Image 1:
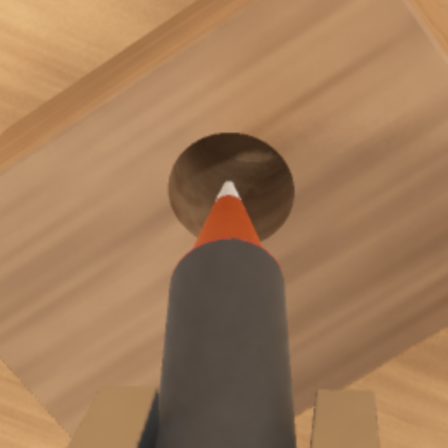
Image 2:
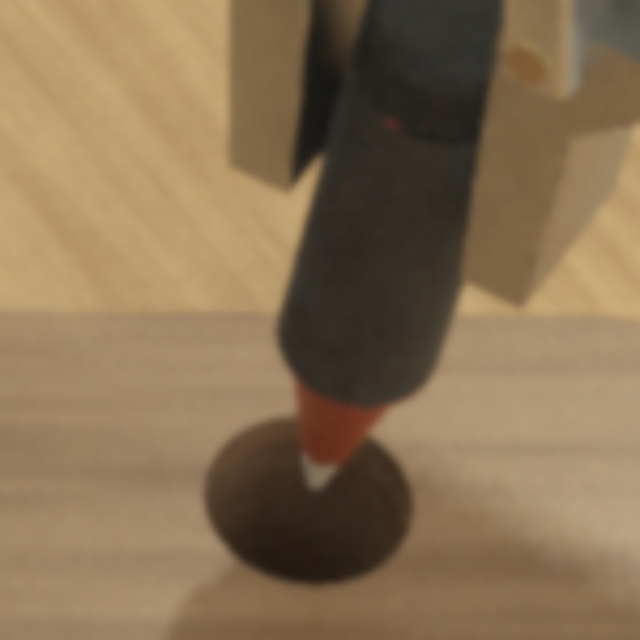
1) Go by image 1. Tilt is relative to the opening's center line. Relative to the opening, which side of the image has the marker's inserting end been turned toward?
Left

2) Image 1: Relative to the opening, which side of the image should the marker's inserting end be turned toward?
Right

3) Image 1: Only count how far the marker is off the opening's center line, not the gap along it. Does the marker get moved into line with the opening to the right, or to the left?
right

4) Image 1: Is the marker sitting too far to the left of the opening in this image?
Yes

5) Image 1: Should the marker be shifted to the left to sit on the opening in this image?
No

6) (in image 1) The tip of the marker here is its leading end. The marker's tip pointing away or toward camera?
toward

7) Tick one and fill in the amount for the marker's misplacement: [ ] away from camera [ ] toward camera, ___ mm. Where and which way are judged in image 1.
Toward camera, 2 mm

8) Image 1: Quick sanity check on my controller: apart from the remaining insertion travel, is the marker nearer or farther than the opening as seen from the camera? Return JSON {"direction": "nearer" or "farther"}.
{"direction": "nearer"}

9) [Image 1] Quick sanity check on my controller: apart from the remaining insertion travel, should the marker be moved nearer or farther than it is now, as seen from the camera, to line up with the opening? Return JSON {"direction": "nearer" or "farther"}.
{"direction": "farther"}
